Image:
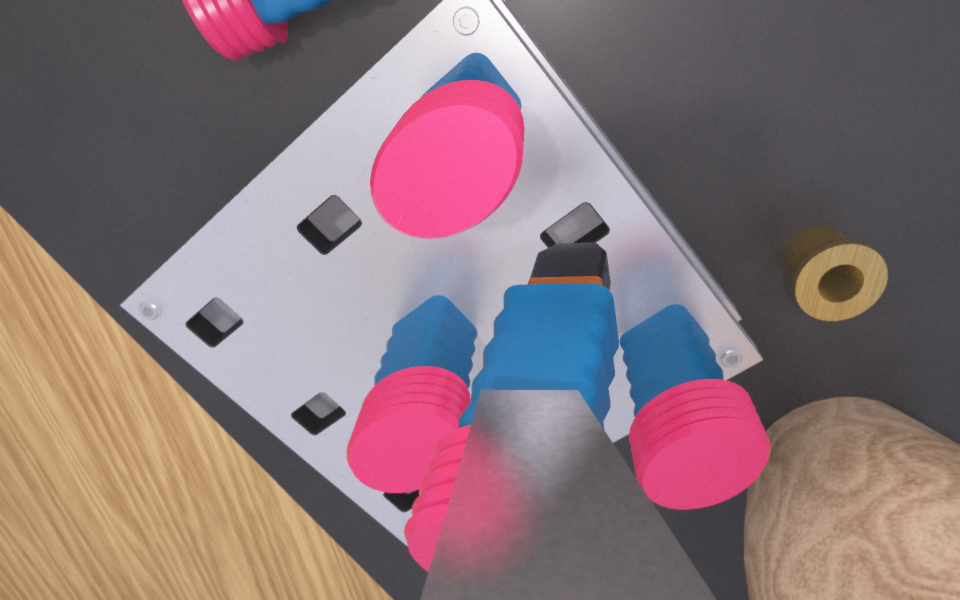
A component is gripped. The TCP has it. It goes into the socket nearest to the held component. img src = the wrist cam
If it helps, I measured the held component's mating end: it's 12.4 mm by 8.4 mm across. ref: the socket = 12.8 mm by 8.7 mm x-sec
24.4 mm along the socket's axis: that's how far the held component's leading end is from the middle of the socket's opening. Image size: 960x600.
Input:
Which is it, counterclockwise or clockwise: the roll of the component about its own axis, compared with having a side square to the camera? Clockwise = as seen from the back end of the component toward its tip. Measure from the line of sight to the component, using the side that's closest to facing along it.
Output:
Counterclockwise
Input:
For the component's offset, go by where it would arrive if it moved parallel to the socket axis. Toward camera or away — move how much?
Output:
6 mm away from the camera.
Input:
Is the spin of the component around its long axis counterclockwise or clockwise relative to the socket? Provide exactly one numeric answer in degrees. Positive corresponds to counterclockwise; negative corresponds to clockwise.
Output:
-29
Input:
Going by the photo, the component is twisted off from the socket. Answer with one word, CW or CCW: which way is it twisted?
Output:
CW
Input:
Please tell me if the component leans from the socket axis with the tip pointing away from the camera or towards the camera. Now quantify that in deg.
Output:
Towards, 9°
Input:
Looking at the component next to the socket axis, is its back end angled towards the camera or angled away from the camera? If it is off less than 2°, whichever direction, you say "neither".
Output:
Away
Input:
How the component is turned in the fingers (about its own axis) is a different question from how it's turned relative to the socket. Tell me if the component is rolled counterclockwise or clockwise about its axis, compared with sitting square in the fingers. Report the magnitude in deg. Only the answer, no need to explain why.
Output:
Counterclockwise, 9°
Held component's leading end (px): (577, 254)
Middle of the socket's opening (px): (574, 233)
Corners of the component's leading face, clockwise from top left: (554, 243), (597, 242), (600, 265), (558, 266)
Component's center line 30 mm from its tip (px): (549, 368)
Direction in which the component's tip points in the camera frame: [0.25, -0.62, 0.74]
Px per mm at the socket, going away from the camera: 4.2
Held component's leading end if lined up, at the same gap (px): (581, 284)
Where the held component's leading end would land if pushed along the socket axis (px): (571, 206)
